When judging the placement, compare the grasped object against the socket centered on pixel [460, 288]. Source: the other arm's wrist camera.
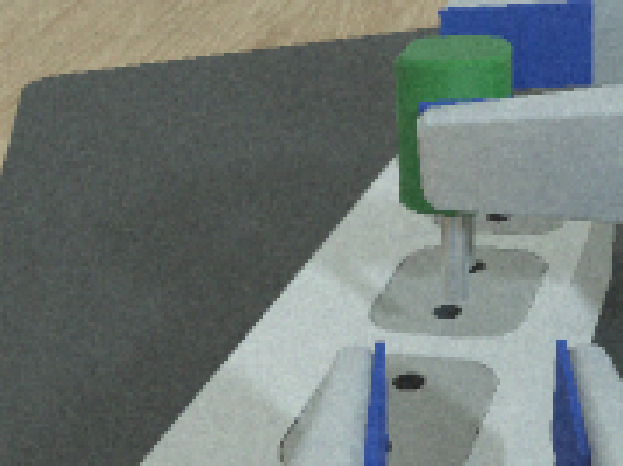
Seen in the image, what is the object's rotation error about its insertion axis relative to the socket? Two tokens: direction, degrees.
anticlockwise 11
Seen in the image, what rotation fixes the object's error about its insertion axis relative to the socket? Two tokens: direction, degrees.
clockwise 11
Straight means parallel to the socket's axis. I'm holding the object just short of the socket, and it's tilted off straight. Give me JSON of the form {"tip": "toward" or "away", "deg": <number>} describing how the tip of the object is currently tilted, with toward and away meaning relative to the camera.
{"tip": "toward", "deg": 9}
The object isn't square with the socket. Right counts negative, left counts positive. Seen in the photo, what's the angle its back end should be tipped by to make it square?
2°
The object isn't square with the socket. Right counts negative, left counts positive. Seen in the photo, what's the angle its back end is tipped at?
-2°
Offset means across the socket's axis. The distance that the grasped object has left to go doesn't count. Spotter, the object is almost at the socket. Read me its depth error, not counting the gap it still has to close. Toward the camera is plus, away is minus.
+15.7 mm
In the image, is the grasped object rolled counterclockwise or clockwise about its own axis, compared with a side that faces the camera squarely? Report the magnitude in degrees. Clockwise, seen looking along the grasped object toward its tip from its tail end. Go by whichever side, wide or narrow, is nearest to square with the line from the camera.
4° clockwise
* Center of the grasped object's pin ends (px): (459, 283)
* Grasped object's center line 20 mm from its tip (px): (457, 169)
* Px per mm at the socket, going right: 5.2
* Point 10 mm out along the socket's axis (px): (457, 240)
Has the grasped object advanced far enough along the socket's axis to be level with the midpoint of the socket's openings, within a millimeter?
No
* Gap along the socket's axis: 9.1 mm
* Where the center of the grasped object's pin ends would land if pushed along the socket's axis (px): (462, 328)
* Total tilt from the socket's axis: 9°
